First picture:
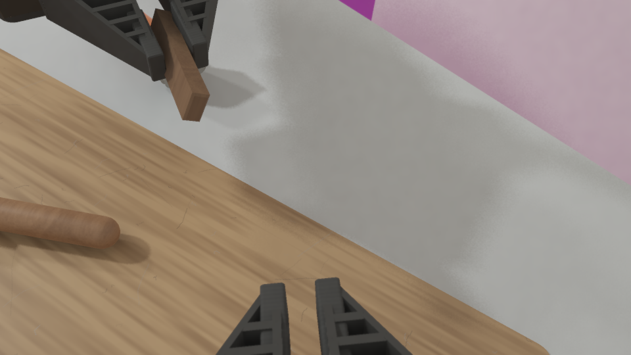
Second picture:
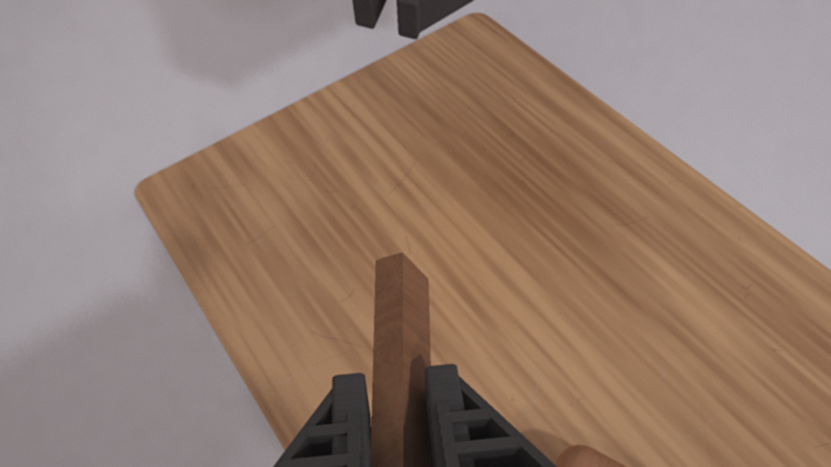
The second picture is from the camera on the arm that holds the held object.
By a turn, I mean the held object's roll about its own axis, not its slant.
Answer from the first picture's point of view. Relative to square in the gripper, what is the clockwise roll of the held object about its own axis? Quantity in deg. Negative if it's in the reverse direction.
27
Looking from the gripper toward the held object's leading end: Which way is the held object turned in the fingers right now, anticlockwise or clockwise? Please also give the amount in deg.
27° anticlockwise
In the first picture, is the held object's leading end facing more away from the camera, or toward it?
Toward
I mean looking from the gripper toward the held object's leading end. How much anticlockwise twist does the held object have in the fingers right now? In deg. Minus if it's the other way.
27
